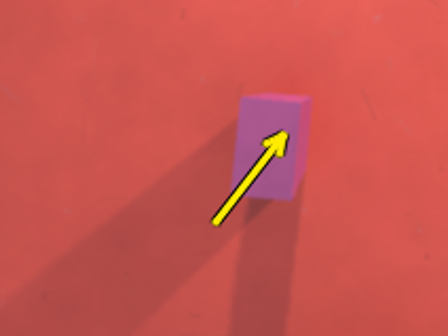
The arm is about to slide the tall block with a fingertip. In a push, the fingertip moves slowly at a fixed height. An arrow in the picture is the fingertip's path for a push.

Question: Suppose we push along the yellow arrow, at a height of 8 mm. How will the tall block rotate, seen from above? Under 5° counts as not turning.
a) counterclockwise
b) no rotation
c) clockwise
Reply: b
